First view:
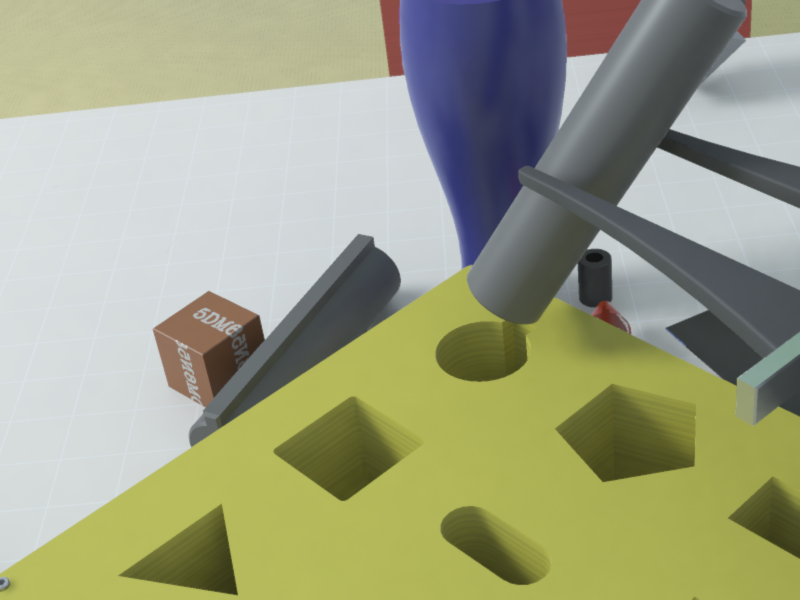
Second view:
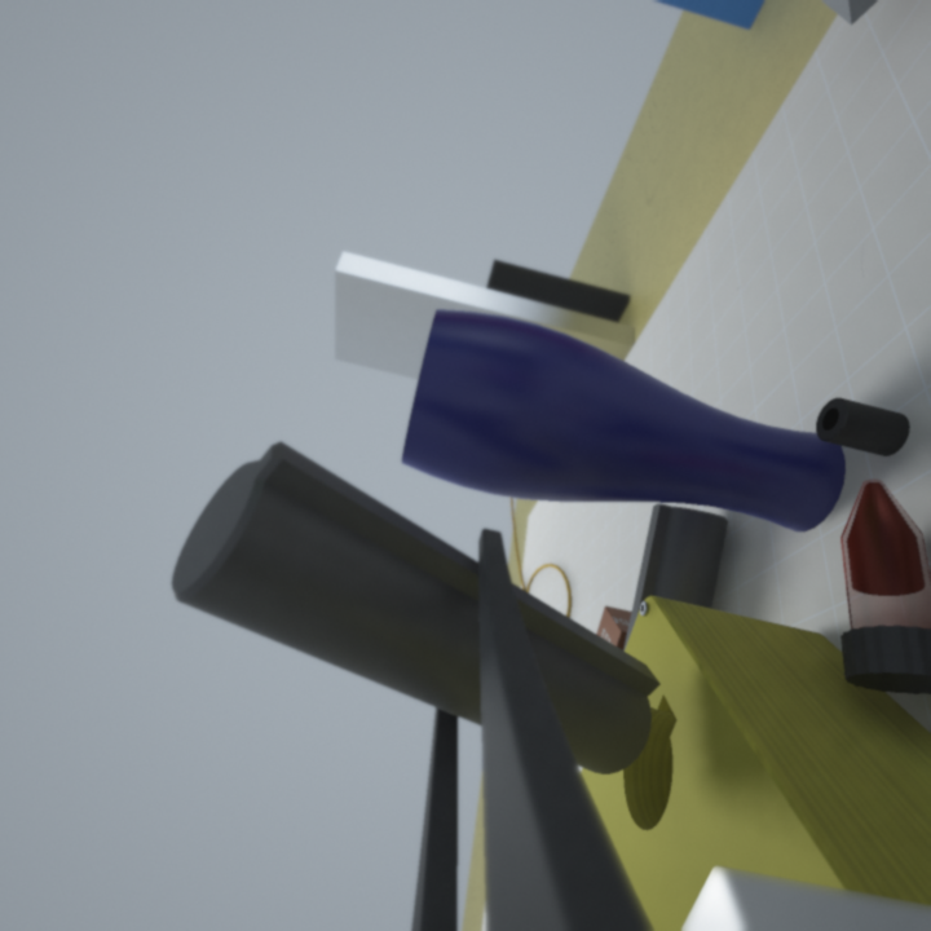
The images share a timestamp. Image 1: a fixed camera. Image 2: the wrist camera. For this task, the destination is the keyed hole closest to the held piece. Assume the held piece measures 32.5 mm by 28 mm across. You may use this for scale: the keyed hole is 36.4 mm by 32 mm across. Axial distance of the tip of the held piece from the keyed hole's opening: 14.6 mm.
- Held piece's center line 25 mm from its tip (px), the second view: (552, 692)
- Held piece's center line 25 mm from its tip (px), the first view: (540, 240)
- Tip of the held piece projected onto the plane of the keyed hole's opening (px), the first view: (505, 332)
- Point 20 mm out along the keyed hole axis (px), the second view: (578, 752)
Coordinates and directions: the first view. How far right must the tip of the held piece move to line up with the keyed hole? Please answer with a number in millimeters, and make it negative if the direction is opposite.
-7.9
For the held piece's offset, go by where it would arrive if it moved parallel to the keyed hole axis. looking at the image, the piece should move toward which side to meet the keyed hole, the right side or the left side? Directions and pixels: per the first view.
the left side
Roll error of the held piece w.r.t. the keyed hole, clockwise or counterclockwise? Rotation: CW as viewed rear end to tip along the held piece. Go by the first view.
Clockwise
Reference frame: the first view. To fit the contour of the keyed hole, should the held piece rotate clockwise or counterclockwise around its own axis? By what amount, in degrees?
3° counterclockwise
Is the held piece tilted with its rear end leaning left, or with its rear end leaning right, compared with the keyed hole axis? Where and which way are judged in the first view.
Right
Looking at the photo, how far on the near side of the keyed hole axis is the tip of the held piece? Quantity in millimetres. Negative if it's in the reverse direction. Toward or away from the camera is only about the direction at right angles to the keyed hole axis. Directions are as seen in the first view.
-8.5
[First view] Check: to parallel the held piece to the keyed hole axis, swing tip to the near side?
No
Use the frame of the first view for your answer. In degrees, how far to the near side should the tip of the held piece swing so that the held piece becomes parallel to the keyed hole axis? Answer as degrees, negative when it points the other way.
-3
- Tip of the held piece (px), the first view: (502, 298)
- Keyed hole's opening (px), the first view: (483, 350)
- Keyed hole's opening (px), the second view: (646, 766)
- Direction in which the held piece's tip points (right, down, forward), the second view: [0.70, 0.49, 0.51]
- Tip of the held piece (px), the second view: (609, 720)
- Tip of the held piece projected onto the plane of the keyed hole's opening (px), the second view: (658, 731)
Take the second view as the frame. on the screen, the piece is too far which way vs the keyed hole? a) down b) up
b
